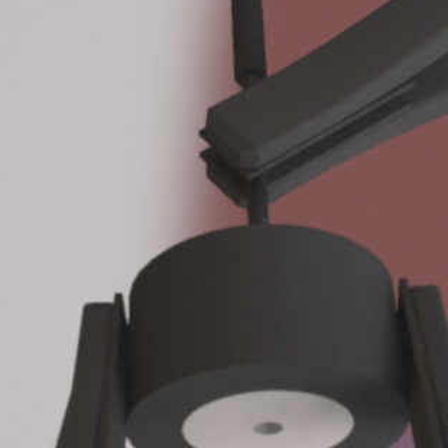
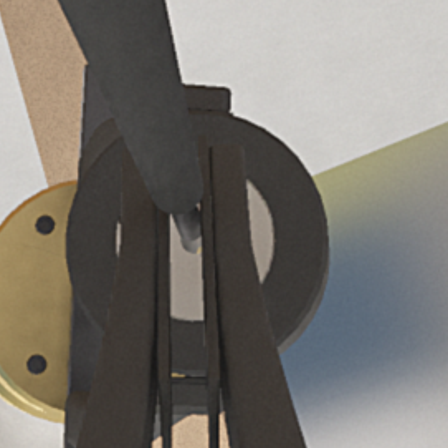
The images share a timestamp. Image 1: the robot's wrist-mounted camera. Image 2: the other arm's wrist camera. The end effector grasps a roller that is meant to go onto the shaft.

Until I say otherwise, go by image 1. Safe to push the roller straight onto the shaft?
No. Tilt the roller's rear end 4.2° to the near side, pivoting on its leading end. Then push it straight on.
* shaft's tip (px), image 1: (258, 227)
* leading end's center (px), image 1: (261, 295)
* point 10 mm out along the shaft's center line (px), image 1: (261, 278)
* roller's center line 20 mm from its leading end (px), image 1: (267, 418)
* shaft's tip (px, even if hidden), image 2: (190, 228)
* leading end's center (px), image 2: (194, 239)
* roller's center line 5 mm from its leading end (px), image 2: (198, 243)
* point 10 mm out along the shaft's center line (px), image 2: (193, 238)
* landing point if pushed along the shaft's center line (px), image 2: (190, 227)
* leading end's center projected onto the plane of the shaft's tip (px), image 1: (257, 227)
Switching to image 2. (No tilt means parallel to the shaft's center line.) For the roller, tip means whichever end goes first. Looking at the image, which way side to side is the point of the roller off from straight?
Left
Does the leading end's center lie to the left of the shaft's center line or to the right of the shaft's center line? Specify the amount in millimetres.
0.0 mm
